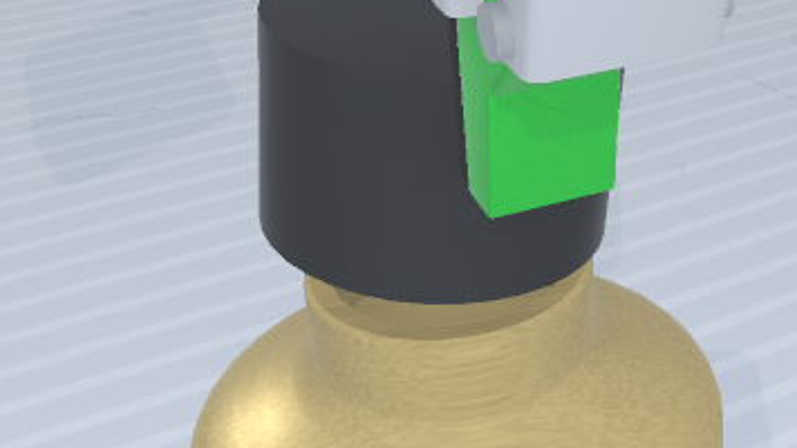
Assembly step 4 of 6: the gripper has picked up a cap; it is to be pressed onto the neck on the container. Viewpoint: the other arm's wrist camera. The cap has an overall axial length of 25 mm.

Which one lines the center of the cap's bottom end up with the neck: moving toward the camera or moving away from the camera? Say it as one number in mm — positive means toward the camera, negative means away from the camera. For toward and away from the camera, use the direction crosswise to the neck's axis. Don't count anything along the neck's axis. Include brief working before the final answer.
Bottom at (436, 213), neck at (450, 258)
Gap along the axis ≈ 9.6 mm
Pushed straight on, it lands at (442, 282)
Its miss has a component of 23.0 px toward the camera
Scale that way ≈ 4.41 px/mm
Offset = 23.0 / 4.41 = 5.2 mm
Answer: -5.2
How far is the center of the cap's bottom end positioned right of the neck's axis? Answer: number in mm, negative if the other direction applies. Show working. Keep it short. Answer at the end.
Bottom at (436, 213), neck at (450, 258)
Gap along the axis ≈ 9.6 mm
Pushed straight on, it lands at (442, 282)
Its miss has a component of 9.6 px left
Scale that way ≈ 8.33 px/mm
Offset = 9.6 / 8.33 = 1.2 mm
Answer: -1.2
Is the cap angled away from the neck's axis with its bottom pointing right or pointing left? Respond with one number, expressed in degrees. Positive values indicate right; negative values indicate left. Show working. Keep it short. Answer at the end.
Bottom at (436, 213)
20 mm back along its center line: (446, 54)
If it were straight, that would be at (422, 55)
The difference has a component of 23.7 px right
At about 9.23 px/mm, that's 23.7 / 9.23 = 2.6 mm
Its rear end leans asin(2.6 / 20) = 7° that way, so its bottom points left
Answer: -7
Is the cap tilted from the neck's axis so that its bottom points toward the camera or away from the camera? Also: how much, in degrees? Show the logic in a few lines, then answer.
If it were straight, the cap would be seen about 60° from end-on
It's seen about 61° from end-on
Its rear end leans 61 - 60 = 1° away from the camera, so its bottom points toward the camera
Answer: Toward, 1°
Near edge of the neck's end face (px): (457, 338)
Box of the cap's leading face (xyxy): [260, 139, 603, 306]
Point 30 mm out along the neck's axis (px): (431, 34)
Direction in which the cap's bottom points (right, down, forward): [-0.13, 0.91, 0.40]
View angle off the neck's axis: 58°
